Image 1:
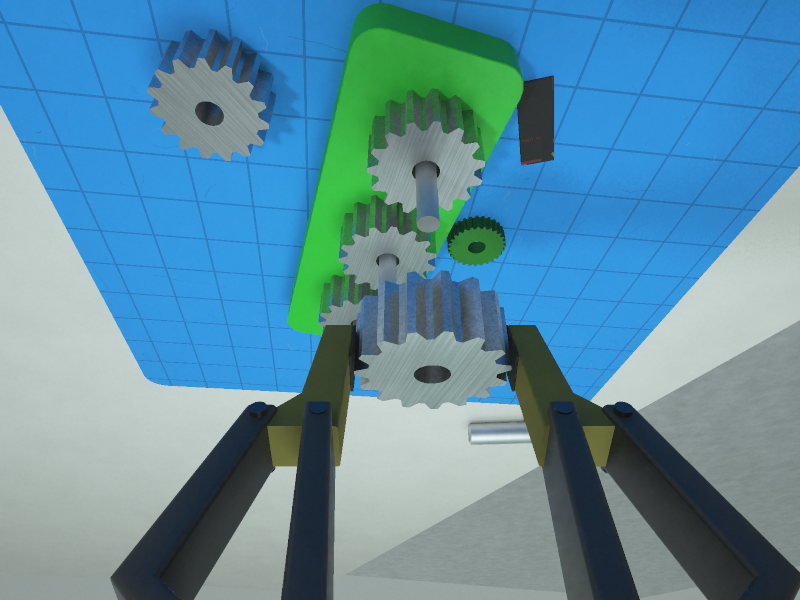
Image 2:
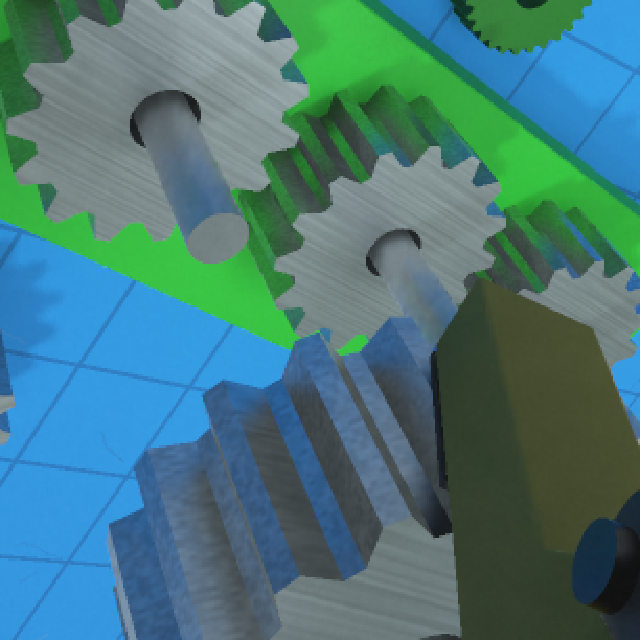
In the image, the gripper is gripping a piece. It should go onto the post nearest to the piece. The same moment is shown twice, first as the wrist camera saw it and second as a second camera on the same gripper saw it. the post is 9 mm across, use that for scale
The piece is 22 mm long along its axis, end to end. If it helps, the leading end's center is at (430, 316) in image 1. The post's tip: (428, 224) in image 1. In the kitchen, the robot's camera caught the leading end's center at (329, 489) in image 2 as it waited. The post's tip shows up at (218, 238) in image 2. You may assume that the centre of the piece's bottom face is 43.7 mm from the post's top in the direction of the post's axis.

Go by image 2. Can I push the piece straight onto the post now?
Yes. It's lined up and straight, so push it straight on.
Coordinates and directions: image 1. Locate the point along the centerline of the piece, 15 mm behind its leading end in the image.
(431, 354)
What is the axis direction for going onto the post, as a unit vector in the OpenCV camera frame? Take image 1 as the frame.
[0.00, -0.81, 0.59]
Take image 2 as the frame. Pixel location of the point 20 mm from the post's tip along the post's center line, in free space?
(263, 336)
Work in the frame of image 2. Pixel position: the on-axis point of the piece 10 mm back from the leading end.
(364, 566)
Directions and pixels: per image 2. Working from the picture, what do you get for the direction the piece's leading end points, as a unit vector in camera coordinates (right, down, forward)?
[-0.39, -0.48, 0.79]
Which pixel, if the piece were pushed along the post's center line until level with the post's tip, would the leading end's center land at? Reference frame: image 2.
(218, 242)
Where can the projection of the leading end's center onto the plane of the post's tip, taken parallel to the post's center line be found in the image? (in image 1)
(426, 224)
